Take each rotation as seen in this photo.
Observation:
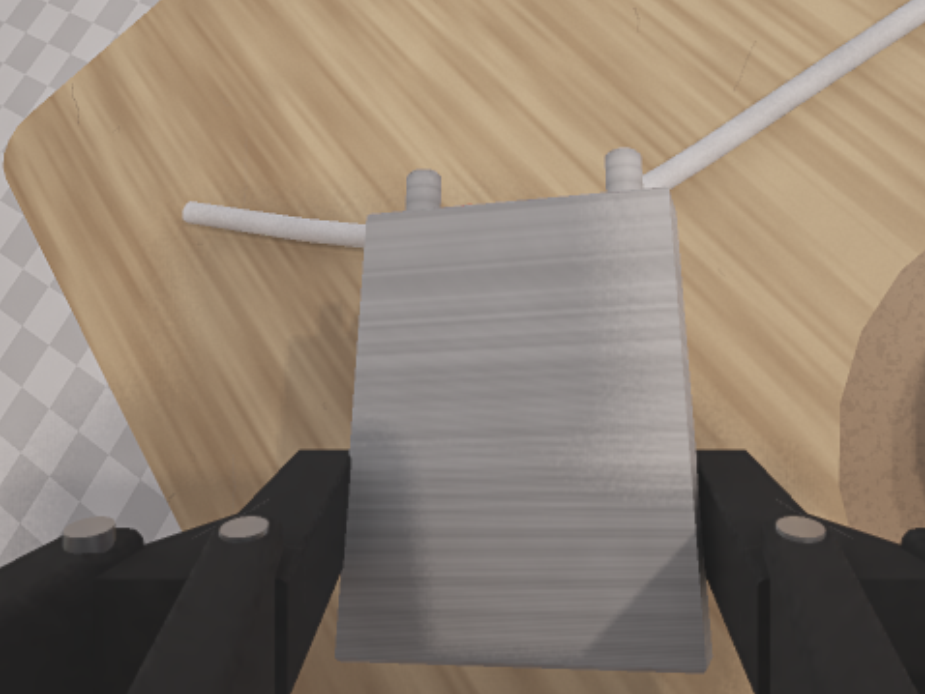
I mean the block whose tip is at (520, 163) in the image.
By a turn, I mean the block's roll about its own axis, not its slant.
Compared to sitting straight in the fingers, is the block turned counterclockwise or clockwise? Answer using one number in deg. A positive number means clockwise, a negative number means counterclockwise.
-15
